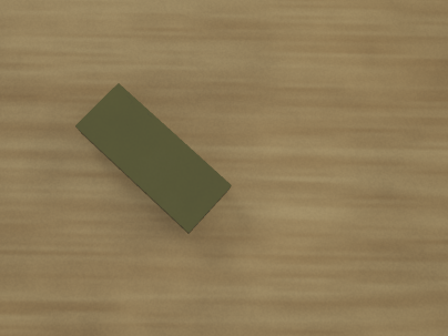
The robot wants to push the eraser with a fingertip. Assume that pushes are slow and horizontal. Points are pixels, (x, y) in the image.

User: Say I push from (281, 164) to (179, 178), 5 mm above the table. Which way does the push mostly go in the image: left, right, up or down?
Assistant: left

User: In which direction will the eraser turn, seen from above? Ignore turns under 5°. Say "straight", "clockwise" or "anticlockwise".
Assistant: clockwise
